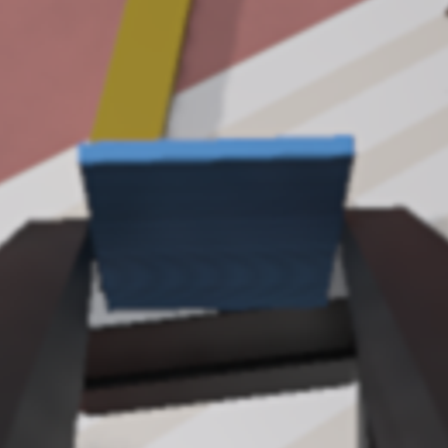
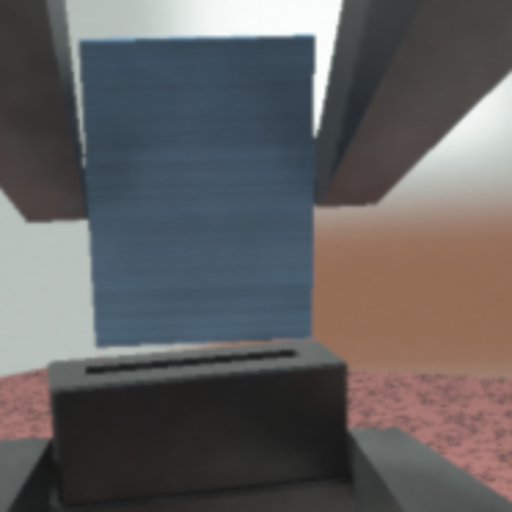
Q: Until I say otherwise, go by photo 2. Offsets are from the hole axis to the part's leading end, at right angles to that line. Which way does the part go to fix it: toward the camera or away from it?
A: Away from the camera, 6.6 mm.
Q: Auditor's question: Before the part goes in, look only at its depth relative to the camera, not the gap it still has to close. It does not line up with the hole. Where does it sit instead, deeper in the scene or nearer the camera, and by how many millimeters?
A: Nearer the camera, 6.6 mm
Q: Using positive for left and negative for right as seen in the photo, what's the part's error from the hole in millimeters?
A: -1.3 mm
